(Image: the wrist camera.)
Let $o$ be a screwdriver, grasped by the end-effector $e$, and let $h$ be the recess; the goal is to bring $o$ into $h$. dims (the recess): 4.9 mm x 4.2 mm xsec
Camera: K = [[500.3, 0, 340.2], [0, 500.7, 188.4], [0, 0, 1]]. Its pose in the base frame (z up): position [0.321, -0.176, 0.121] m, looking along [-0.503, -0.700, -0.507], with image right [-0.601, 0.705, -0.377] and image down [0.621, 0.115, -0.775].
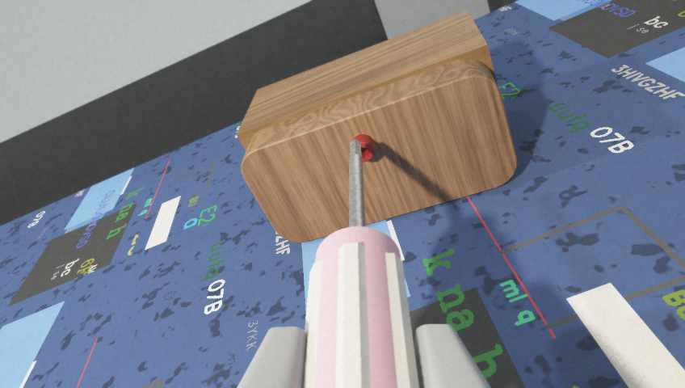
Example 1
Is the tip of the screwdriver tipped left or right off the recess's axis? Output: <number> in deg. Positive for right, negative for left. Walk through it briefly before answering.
Tip at (355, 144)
50 mm back along its center line: (357, 240)
If it were straight, that would be at (350, 241)
The difference has a component of 7.3 px right
At about 3.95 px/mm, that's 7.3 / 3.95 = 1.8 mm
Its back end leans asin(1.8 / 50) = 2° that way, so its tip points left
Final answer: -2
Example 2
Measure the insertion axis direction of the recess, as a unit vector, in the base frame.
[-0.79, -0.61, 0.00]
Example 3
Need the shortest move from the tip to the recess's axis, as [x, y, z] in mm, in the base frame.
[0.3, -0.4, -8.0]
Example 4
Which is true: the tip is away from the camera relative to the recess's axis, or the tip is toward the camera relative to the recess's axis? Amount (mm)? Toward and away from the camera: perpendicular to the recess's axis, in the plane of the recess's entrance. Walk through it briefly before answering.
Tip at (355, 144), recess at (362, 152)
Gap along the axis ≈ 7.8 mm
Pushed straight in, it lands at (355, 133)
Its miss has a component of 18.8 px toward the camera
Scale that way ≈ 2.49 px/mm
Offset = 18.8 / 2.49 = 7.6 mm
Final answer: 7.6 mm toward
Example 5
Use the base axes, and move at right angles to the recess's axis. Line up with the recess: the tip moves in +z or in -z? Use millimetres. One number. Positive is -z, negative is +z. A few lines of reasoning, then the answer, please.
Move right ≈ 2.7 mm, along [-0.56, 0.73, -0.39]
Move away from the camera ≈ 7.6 mm, along [0.24, -0.31, -0.92]
z: 2.7 × -0.39 + 7.6 × -0.92 = -8.0 mm
Final answer: 8.0
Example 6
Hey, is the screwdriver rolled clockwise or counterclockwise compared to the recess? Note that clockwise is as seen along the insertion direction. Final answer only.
Clockwise
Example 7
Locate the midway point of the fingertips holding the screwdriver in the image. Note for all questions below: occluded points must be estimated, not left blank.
(360, 347)
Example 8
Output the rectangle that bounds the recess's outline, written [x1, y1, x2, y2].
[356, 147, 369, 158]
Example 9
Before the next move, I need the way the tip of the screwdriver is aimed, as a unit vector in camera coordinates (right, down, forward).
[0.01, -0.56, 0.83]
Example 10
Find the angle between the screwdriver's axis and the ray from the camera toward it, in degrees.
29
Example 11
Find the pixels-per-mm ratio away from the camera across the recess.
2.4
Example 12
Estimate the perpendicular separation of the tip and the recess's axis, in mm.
8.0
